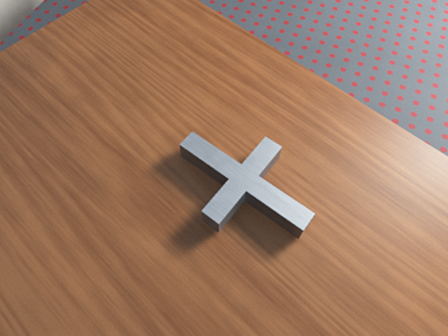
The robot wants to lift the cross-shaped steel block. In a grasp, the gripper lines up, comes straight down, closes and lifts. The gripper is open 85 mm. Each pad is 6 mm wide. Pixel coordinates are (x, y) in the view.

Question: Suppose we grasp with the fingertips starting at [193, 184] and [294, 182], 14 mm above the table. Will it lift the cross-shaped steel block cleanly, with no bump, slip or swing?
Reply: Yes.
